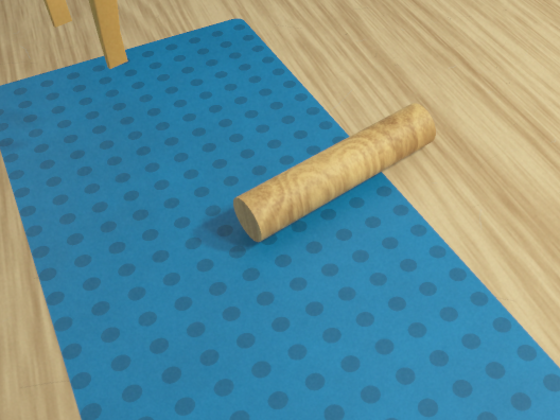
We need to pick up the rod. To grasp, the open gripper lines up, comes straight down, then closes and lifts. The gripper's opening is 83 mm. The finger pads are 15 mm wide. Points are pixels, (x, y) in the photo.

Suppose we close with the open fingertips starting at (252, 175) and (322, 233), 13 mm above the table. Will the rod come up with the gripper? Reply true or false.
true
